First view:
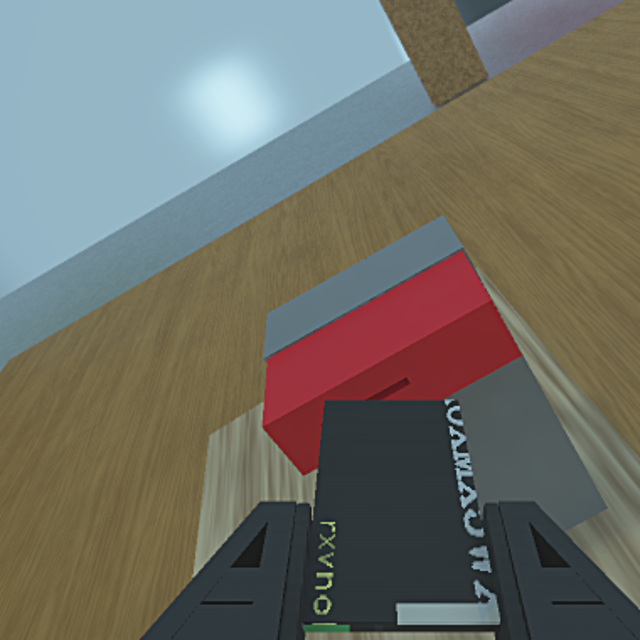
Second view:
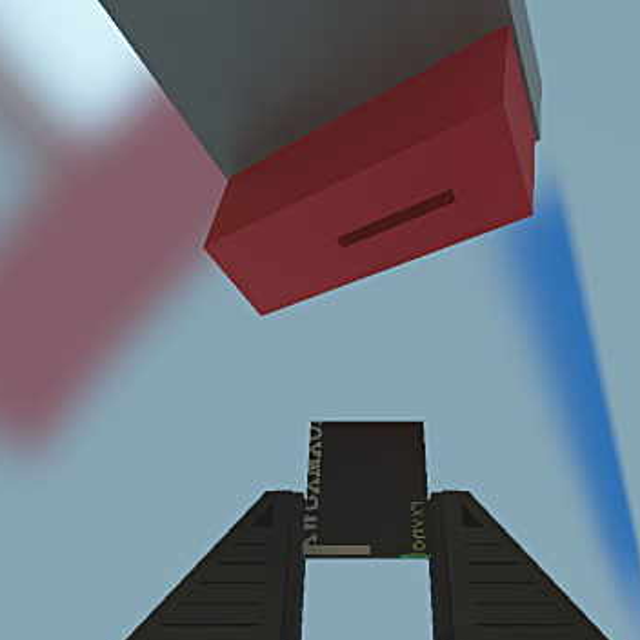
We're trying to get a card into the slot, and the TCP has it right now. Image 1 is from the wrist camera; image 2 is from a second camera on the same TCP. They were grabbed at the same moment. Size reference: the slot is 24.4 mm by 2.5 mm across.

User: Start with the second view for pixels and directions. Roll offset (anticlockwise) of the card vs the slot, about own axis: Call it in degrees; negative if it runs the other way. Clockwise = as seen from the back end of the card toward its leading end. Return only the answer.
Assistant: -28
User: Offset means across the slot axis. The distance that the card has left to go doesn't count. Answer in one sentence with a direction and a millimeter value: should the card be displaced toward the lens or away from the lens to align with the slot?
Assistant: It should be displaced 26.9 mm toward the lens.
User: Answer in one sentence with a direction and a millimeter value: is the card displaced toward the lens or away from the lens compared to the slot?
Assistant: It is displaced 26.9 mm away from the lens.
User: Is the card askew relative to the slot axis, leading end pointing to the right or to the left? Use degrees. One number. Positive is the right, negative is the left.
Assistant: -7
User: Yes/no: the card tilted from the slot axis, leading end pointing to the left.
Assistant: Yes
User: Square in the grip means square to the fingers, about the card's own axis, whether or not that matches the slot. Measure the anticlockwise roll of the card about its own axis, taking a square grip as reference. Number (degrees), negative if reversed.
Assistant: 0
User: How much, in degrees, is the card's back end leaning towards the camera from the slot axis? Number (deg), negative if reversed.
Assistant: +5
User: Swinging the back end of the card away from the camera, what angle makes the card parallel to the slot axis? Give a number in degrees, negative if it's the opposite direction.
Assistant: +5
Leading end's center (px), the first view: (391, 403)
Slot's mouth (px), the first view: (365, 404)
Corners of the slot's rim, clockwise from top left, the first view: (320, 424), (406, 377), (410, 383), (325, 431)
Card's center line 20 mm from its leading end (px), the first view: (396, 522)
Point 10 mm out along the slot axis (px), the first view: (371, 439)
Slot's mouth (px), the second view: (393, 220)
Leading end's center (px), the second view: (367, 423)
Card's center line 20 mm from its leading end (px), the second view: (367, 502)
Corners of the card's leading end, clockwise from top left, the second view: (310, 420), (423, 420), (422, 427), (311, 427)
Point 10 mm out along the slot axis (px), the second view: (386, 257)
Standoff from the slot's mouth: 27.2 mm
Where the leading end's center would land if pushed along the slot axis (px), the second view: (383, 329)
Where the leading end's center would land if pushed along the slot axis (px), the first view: (370, 310)
